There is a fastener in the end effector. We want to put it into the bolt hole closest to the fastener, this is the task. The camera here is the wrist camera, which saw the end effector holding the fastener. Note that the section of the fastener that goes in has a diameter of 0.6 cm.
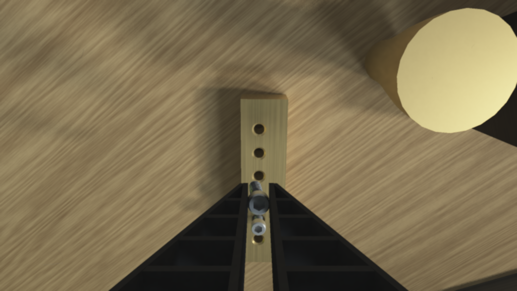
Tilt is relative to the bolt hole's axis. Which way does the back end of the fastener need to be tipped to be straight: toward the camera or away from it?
The back end needs to be tipped away from the camera.

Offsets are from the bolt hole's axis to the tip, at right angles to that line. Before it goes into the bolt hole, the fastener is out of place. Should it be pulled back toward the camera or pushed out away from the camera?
Pulled back

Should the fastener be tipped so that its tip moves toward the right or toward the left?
Its tip should move toward the right.

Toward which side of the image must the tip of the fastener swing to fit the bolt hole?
Right

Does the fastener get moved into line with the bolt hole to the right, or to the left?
right

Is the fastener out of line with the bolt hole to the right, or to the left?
left

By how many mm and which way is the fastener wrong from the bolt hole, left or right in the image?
2.0 mm left
